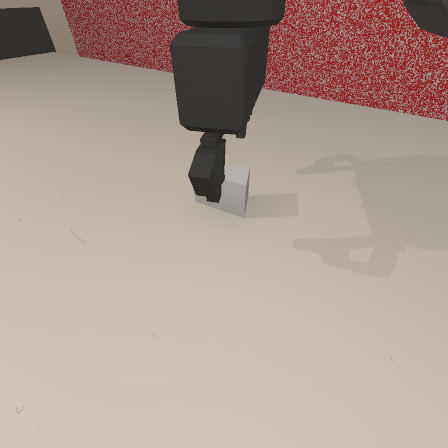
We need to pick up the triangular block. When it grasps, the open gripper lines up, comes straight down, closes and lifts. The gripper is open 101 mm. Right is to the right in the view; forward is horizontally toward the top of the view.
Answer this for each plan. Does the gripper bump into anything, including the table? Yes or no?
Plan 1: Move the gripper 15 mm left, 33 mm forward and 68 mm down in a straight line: Yes
